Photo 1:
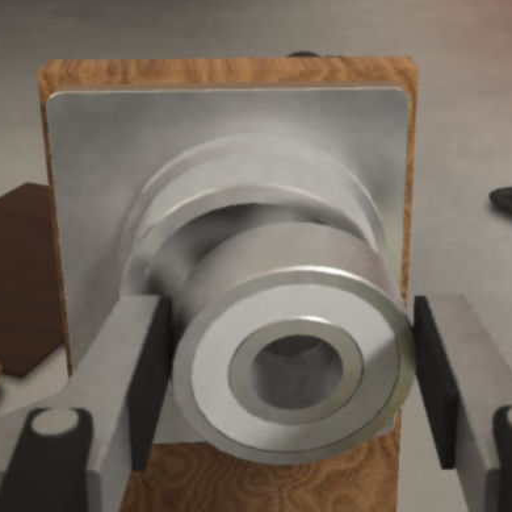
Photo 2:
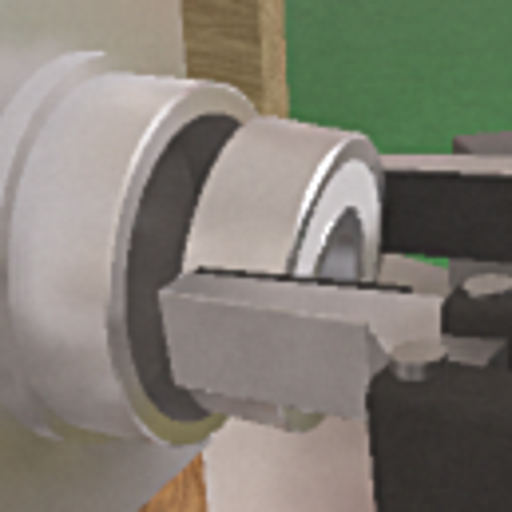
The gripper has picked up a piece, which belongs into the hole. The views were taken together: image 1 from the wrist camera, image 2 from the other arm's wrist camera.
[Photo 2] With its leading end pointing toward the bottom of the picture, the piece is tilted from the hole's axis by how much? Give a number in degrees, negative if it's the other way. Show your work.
Leading end at [245, 269]
10 mm back along its center line: [323, 286]
If it were straight, that would be at [321, 280]
The difference has a component of 5.6 px toward the bottom of the picture
At about 8.77 px/mm, that's 5.6 / 8.77 = 0.6 mm
Its back end leans asin(0.6 / 10) = 3° that way, so its leading end points toward the top of the picture
Final answer: -3
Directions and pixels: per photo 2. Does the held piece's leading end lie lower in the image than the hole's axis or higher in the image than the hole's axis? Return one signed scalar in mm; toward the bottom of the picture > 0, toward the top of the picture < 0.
-1.1
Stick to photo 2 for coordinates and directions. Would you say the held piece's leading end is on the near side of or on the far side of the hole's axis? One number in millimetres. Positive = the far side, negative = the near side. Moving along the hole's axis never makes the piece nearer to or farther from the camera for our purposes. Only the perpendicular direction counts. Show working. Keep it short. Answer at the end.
Photo 2: leading end at [245, 269], hole at [208, 272]
Photo 1: leading end at [288, 320], hole at [254, 308]
Let g be the gap along the axis, d the offset away from photo 2's camera, and s the offset downward in photo 2
s ≈ -1.1 mm
In photo 2 it looks 4.3 mm out along the axis: 0.88 g + 0.48 d = 4.3
In photo 1 it looks 5.2 mm across the axis (right is positive): 0.92 d - 0.4 s = 5.2
Solving: g = 2.1 mm, d = 5.2 mm
Final answer: +5.2
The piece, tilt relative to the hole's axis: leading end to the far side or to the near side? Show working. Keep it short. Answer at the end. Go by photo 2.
Leading end at [245, 269]
10 mm back along its center line: [323, 286]
If it were straight, that would be at [321, 280]
The difference has a component of 3.0 px to the far side
At about 3.44 px/mm, that's 3.0 / 3.44 = 0.9 mm
Its back end leans asin(0.9 / 10) = 5° that way, so its leading end points to the near side
Final answer: near side
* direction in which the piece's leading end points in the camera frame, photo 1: [-0.10, -0.40, 0.91]
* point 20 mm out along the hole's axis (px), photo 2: [366, 298]
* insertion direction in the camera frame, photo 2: [-0.91, -0.22, 0.35]
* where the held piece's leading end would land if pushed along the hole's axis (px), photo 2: [230, 266]
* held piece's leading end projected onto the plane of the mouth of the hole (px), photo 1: [288, 313]
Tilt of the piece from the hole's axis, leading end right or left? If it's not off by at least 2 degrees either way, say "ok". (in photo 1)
left
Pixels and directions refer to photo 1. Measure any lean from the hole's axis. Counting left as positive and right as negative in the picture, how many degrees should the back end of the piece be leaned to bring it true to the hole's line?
3°
